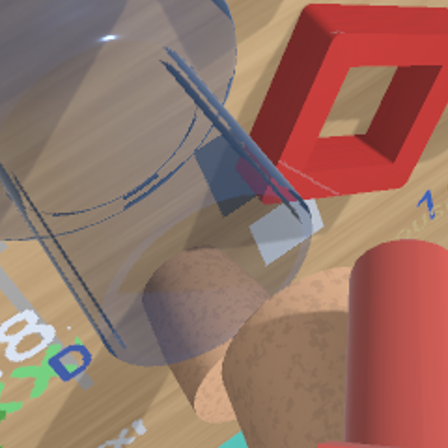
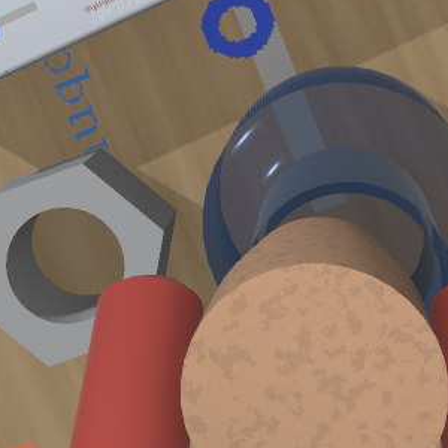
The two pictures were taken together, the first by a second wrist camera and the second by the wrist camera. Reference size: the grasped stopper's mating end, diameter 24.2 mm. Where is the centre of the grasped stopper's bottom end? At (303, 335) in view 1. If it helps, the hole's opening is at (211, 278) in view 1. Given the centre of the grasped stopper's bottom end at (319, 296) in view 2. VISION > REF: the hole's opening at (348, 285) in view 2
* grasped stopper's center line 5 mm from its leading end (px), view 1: (326, 368)
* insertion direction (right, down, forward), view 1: [-0.58, -0.59, 0.56]
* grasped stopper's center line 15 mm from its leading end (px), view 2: (317, 344)
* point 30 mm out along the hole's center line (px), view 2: (353, 367)
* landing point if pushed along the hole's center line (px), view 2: (320, 263)
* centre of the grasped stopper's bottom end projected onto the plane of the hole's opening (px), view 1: (235, 247)
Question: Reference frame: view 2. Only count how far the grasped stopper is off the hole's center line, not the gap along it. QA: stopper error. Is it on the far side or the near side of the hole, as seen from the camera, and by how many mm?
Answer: Near side, 2.9 mm
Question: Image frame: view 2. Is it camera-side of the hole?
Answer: Yes.
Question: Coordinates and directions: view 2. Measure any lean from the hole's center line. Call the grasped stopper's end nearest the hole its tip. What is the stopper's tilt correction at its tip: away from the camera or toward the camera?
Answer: The tip needs 2° away from the camera.
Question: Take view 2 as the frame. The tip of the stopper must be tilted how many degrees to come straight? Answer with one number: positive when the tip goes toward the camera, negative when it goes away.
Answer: -2°
